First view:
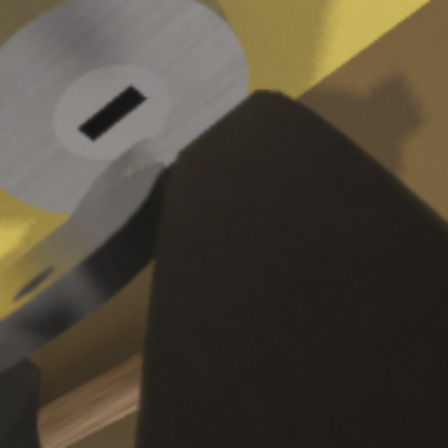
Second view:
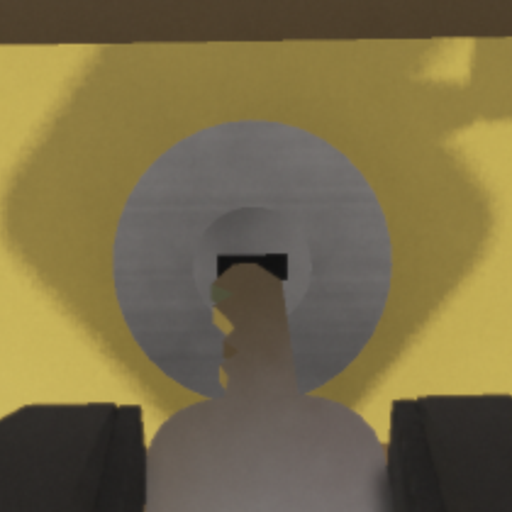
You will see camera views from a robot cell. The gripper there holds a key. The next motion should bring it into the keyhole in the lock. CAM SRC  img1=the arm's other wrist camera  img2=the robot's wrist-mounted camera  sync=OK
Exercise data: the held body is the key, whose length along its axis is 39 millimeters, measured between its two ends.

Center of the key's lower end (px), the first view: (136, 156)
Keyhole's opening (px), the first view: (111, 113)
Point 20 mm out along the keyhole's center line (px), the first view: (156, 245)
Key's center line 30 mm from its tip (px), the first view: (65, 271)
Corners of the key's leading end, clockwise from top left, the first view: (121, 153), (137, 142), (150, 158), (134, 170)
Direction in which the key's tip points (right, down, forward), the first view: [0.24, -0.42, 0.87]
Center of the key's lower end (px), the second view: (244, 272)
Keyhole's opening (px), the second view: (252, 267)
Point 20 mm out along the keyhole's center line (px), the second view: (258, 282)
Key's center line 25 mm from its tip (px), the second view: (263, 456)
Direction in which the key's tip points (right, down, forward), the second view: [-0.07, -0.76, 0.64]
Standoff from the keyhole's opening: 7.9 mm
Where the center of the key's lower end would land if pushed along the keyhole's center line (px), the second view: (243, 267)
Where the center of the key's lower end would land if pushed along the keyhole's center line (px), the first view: (119, 108)
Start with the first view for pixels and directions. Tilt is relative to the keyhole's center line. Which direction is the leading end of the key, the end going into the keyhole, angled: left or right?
right
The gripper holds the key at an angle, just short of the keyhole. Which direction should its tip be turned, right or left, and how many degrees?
Left, 15.8 degrees
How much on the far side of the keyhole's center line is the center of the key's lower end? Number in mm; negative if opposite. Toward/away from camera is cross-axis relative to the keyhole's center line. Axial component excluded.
-0.4
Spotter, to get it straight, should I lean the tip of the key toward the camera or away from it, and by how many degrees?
Toward the camera, 31.4°
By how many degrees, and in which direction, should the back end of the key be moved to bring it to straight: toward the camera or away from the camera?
31.4°, away from the camera
